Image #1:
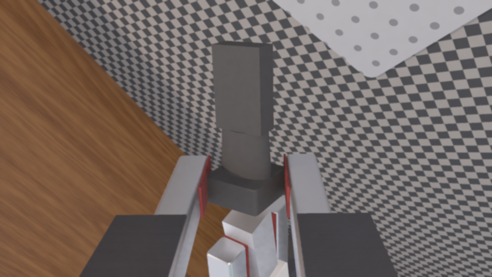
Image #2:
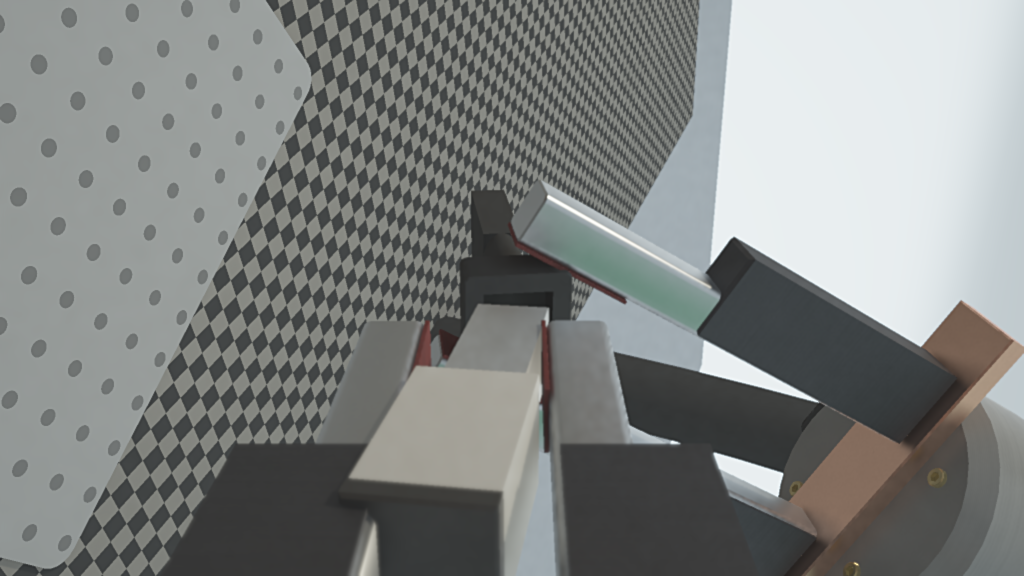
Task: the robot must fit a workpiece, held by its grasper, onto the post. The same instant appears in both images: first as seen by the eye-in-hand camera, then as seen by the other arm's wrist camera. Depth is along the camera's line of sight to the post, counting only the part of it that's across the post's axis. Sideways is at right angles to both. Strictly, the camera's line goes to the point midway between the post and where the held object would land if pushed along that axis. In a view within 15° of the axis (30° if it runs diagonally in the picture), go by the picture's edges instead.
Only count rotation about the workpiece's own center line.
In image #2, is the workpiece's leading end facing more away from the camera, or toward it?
Toward

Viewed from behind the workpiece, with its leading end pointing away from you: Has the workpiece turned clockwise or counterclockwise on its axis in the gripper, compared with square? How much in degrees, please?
Clockwise, 31.5°

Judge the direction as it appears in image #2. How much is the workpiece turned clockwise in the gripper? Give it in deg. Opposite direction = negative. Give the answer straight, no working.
-31.5
